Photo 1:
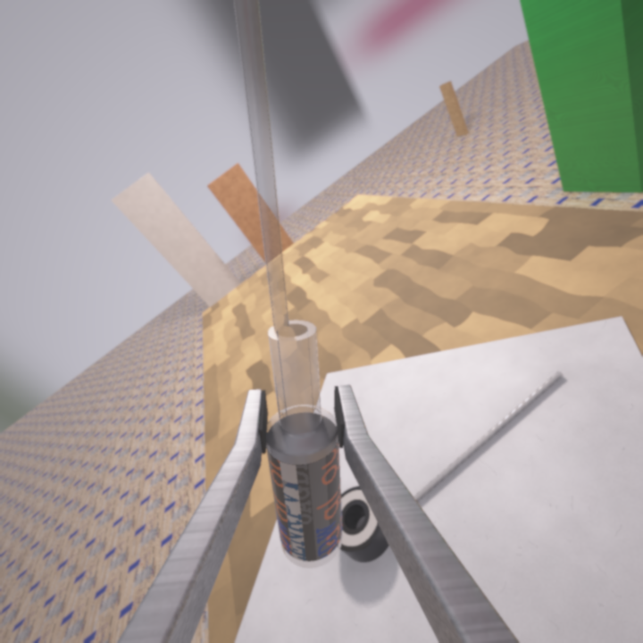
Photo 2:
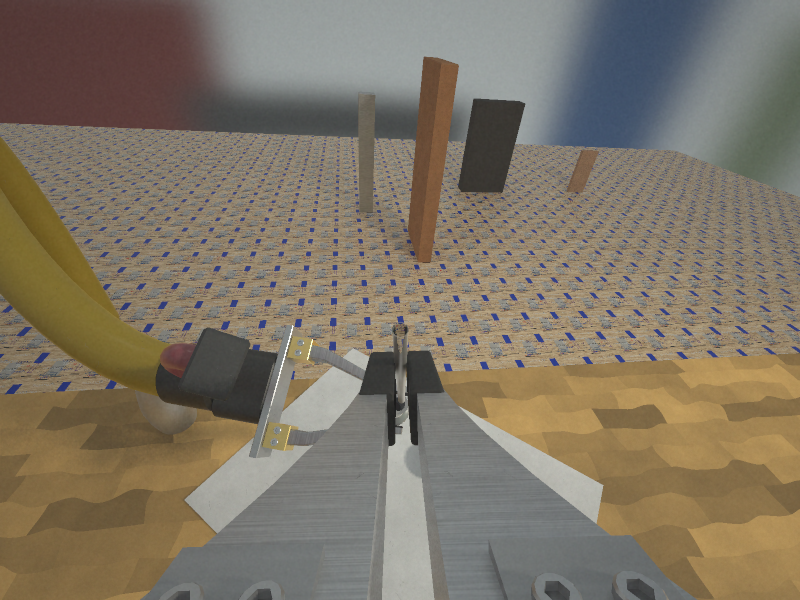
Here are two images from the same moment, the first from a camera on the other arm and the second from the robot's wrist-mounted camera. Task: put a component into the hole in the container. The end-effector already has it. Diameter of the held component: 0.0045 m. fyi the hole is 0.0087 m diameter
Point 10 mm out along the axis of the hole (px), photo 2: (399, 402)
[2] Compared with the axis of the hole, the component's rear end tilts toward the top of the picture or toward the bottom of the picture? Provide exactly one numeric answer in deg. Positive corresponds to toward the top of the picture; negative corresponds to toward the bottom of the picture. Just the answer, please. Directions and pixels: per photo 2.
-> 0.6
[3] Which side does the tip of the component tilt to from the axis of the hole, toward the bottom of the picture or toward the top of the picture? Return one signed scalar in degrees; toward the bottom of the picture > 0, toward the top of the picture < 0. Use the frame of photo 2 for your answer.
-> 0.6
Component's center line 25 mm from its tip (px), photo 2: (401, 394)
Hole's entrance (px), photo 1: (292, 330)
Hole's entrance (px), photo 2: (398, 404)
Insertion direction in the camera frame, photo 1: [0.05, 0.91, 0.41]
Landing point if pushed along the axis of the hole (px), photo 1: (281, 328)
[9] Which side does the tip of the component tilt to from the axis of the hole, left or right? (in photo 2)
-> Right
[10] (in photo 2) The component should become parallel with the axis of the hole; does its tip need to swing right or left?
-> Left
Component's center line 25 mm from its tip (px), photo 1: (272, 240)
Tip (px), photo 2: (401, 399)
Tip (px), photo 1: (281, 327)
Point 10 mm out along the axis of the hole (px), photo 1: (289, 296)
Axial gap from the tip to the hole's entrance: 0.3 mm
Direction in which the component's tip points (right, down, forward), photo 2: [0.01, 0.37, 0.93]
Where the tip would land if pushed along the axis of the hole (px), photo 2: (401, 399)
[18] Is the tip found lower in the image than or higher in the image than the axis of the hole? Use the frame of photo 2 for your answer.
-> Higher
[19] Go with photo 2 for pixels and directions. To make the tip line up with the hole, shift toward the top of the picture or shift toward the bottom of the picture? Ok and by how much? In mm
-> 2.6 mm down
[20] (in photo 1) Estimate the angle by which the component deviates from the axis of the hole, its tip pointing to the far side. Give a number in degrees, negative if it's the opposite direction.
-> 5.7
